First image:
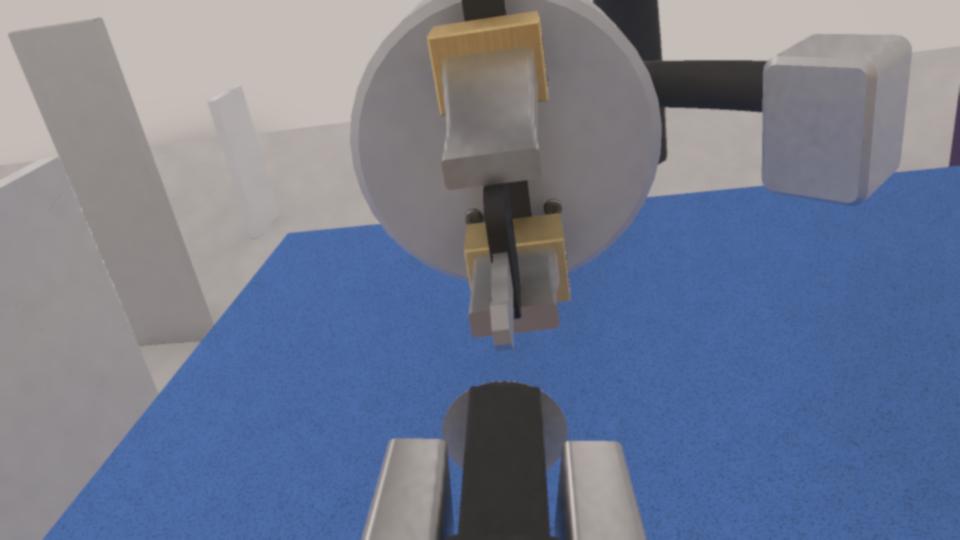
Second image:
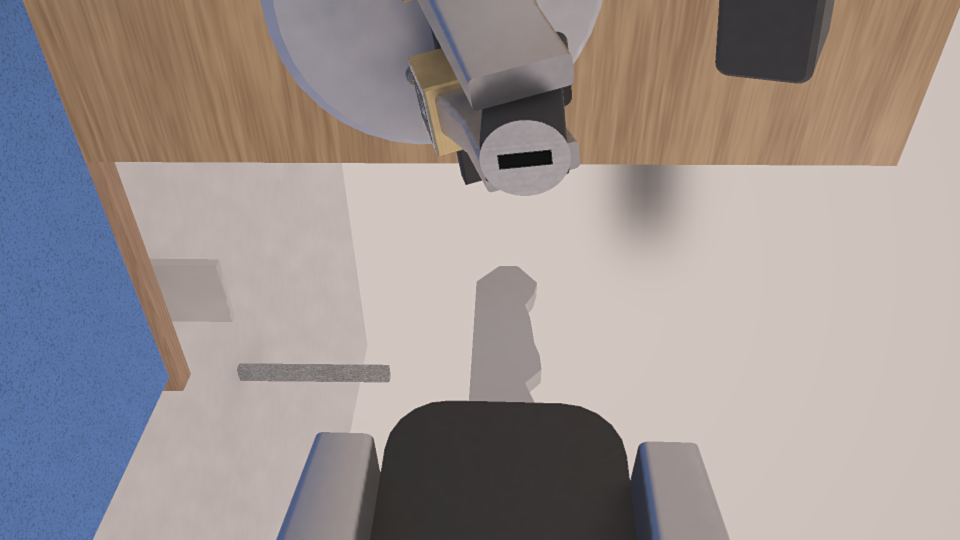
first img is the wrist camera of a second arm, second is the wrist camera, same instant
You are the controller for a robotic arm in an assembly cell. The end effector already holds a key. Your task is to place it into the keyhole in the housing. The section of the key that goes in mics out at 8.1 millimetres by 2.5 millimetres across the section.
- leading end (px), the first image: (501, 337)
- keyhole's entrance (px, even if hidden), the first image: (504, 433)
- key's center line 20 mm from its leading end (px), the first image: (502, 275)
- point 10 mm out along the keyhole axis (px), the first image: (504, 382)
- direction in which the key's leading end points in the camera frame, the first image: [-0.03, 0.43, -0.90]
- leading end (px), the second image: (508, 273)
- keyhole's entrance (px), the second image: (525, 159)
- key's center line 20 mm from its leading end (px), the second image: (506, 396)
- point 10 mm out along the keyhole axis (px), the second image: (525, 199)
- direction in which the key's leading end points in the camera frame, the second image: [0.04, -0.68, 0.73]
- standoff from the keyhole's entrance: 24.7 mm
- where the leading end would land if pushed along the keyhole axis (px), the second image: (510, 163)
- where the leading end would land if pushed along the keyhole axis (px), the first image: (500, 449)
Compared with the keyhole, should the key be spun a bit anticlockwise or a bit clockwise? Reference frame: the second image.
anticlockwise
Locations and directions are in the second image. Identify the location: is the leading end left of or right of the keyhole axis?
left
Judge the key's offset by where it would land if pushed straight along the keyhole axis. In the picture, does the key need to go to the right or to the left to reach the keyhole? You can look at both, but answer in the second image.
It needs to go to the right.
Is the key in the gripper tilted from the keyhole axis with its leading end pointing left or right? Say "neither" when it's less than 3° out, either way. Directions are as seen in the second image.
neither
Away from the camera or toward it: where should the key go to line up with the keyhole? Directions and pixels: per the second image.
Toward it
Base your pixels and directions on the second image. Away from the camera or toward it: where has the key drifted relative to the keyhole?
Away from it
